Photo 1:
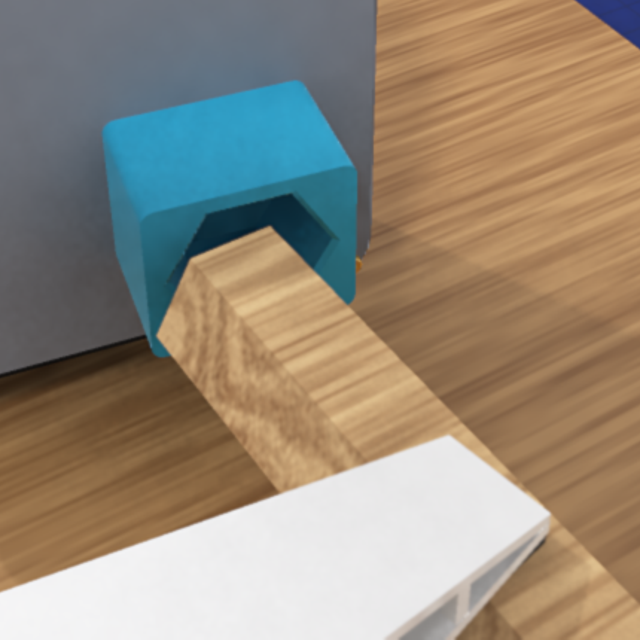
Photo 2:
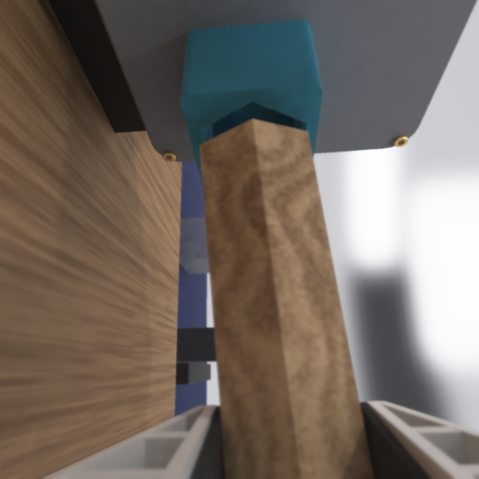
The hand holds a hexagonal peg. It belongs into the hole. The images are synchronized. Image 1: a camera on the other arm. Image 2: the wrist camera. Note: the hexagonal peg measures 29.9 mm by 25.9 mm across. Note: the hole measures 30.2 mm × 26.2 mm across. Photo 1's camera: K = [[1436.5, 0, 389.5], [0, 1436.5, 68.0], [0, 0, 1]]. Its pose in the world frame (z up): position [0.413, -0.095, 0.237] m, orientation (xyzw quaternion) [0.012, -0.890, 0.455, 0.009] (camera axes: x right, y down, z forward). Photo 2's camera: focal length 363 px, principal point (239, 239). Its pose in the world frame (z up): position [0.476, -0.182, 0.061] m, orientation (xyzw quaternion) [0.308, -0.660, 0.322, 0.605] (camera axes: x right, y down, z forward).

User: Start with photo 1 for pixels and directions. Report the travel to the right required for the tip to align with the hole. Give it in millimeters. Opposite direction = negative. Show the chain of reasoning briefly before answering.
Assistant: Tip at (233, 299), hole at (253, 263)
Gap along the axis ≈ 7.3 mm
Pushed straight in, it lands at (221, 271)
Its miss has a component of 33.1 px to the left
Scale that way ≈ 5.78 px/mm
Offset = 33.1 / 5.78 = 5.7 mm
Answer: 5.7
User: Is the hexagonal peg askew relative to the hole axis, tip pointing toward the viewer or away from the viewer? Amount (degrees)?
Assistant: away, 1°
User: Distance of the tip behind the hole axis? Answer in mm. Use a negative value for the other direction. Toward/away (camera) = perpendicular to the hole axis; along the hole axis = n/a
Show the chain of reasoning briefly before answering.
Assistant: Photo 1: tip at (233, 299), hole at (253, 263)
Photo 2: tip at (254, 152), hole at (253, 148)
Let g be the gap along the axis, d the offset away from photo 1's camera, and s the offset to the right in photo 1
s ≈ -5.7 mm
In photo 1 it looks 4.0 mm out along the axis: 0.72 g + 0.69 d + 0.01 s = 4.0
In photo 2 it looks 0.0 mm across the axis (right is positive): -0.96 d + 0.28 s = 0.0
Solving: g = 7.2 mm, d = -1.7 mm
Answer: -1.7
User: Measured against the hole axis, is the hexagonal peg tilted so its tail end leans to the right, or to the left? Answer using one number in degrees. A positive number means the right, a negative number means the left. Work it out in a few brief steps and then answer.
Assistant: Tip at (233, 299)
50 mm back along its center line: (399, 487)
If it were straight, that would be at (338, 530)
The difference has a component of 73.6 px to the right
At about 6.95 px/mm, that's 73.6 / 6.95 = 10.6 mm
Its tail end leans asin(10.6 / 50) = 12° that way, so its tip points to the left
Answer: 12
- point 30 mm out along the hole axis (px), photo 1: (312, 384)
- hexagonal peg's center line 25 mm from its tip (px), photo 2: (266, 245)
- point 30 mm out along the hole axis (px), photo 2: (258, 241)
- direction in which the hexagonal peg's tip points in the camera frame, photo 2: [-0.10, -0.94, 0.31]
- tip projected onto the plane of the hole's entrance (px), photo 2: (253, 132)
